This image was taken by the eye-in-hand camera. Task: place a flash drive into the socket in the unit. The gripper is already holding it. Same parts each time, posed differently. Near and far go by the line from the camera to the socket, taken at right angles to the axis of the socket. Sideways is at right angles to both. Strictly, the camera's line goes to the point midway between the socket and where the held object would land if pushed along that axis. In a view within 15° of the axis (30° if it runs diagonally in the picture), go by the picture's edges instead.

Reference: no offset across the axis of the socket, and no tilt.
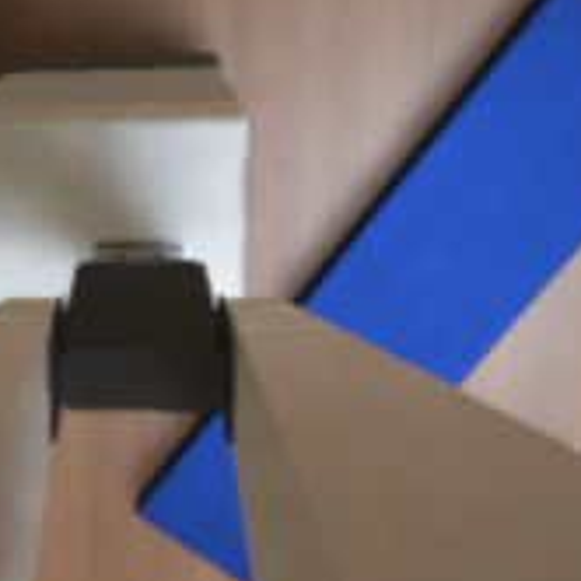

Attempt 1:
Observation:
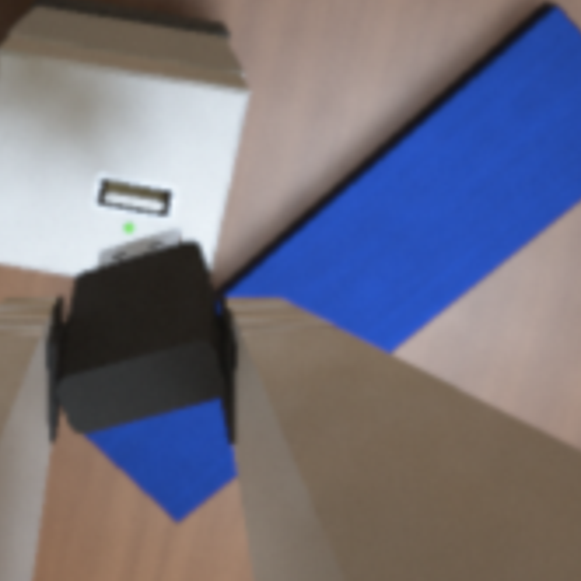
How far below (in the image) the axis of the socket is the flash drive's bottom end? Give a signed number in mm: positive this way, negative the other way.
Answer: +1.2
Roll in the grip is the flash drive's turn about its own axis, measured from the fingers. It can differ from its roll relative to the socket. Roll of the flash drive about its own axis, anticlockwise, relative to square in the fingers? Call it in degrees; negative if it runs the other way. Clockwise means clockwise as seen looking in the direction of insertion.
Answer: +17
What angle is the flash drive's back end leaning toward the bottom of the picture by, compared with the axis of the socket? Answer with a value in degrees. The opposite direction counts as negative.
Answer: 0

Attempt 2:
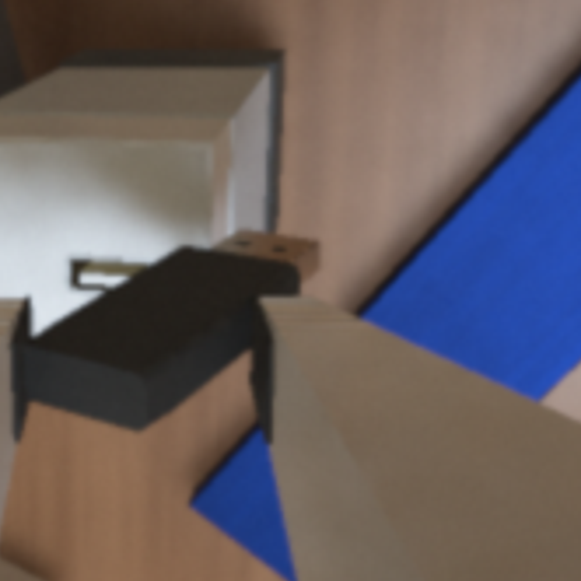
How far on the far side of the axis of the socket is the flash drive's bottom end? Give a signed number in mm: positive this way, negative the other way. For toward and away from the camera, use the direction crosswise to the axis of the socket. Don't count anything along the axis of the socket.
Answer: -16.8
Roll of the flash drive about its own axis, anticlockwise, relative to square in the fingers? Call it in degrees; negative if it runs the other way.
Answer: +2
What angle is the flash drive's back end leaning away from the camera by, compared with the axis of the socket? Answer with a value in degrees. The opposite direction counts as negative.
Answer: +13

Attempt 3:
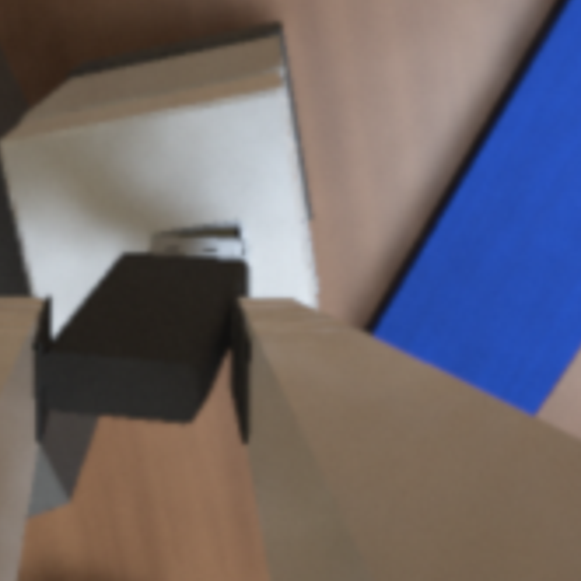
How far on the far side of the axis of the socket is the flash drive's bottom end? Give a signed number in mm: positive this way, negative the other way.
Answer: 0.0
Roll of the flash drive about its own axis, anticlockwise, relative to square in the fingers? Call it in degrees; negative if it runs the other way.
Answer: 0
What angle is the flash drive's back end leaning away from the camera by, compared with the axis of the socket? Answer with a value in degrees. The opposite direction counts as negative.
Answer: +3

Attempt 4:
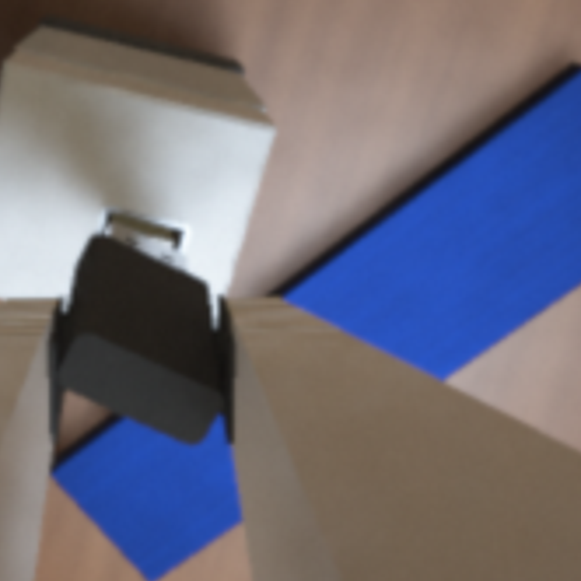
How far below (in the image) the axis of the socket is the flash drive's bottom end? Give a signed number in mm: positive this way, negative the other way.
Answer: 0.0
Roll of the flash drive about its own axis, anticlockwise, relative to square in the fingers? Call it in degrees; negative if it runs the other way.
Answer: -26
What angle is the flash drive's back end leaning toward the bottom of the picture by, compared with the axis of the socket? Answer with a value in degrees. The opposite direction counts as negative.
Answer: +3

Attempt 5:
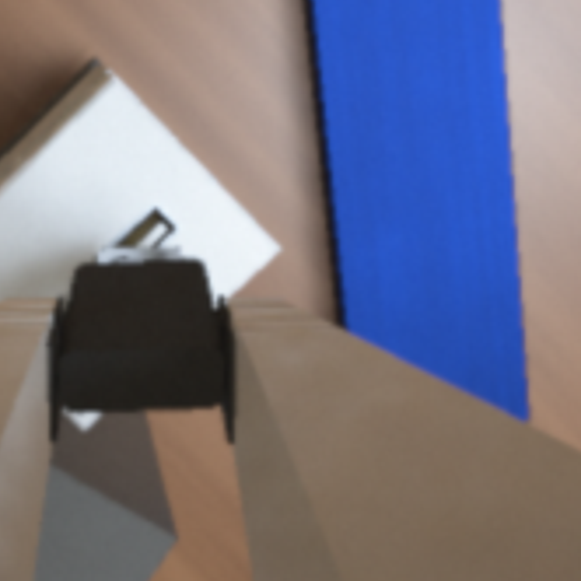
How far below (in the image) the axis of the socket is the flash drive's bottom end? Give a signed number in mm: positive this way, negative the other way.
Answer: +1.5
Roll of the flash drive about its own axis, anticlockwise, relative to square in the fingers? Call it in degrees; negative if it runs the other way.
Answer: +2
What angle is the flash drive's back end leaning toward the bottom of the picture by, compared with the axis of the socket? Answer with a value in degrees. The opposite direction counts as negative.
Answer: +4

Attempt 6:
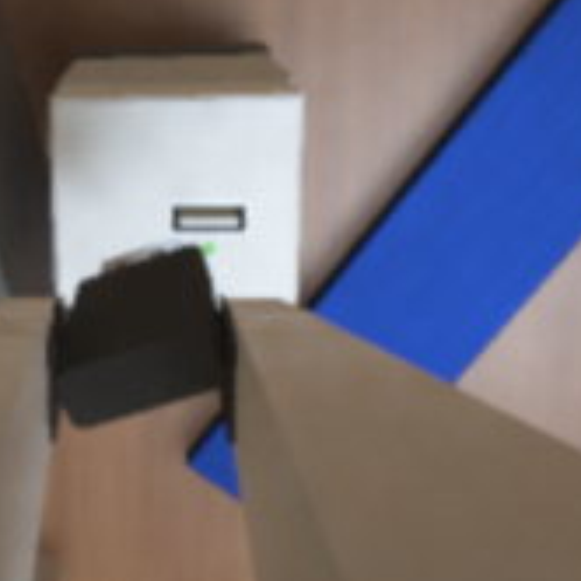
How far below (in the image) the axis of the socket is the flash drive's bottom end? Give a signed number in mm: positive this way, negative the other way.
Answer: +0.4
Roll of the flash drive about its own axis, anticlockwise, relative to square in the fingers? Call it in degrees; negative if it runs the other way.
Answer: +19
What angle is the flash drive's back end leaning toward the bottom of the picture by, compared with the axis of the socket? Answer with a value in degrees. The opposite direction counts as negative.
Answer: 0
